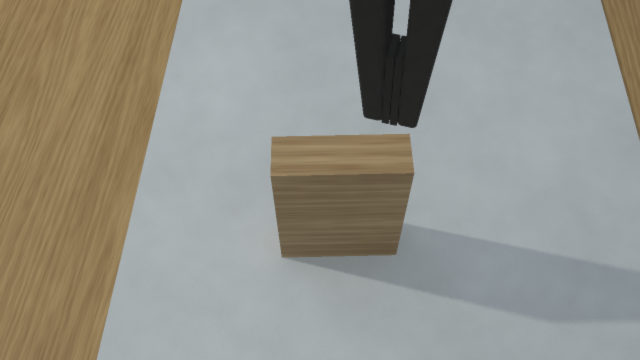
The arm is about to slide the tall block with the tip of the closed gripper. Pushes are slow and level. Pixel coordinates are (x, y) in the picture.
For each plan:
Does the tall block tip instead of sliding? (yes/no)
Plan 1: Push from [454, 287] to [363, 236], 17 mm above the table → no
